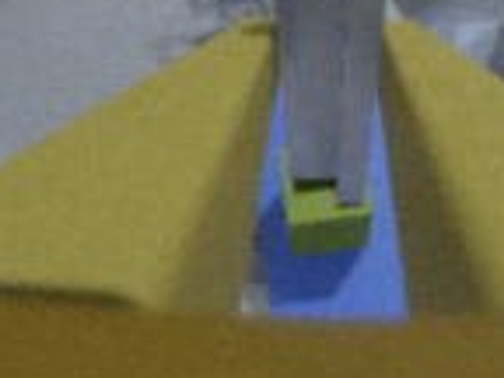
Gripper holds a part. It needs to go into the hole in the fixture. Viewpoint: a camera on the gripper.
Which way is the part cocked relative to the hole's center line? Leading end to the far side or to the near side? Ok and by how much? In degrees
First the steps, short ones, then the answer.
If it were straight, the part would be seen about 25° from end-on
It's seen about 25° from end-on
Its upper end leans 25 - 25 = 0°
Answer: 0°

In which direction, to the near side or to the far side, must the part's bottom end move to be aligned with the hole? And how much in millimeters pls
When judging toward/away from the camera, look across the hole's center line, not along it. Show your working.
Leading end at (325, 169), hole at (325, 179)
Gap along the axis ≈ 39.7 mm
Pushed straight in, it lands at (324, 231)
Its miss has a component of 51.8 px to the near side
Scale that way ≈ 3.4 px/mm
Offset = 51.8 / 3.4 = 15.2 mm
Answer: far side, 15.2 mm

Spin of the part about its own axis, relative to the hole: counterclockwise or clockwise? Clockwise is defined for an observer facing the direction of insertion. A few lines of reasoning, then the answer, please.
Across its leading end, its midline runs from (290, 168) to (360, 169)
Matched to the hole, that would run from (290, 173) to (360, 164)
So it's rolled about 9° clockwise
Answer: clockwise
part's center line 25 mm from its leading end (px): (326, 116)
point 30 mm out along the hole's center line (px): (325, 129)
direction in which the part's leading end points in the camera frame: [-0.01, 0.56, 0.83]
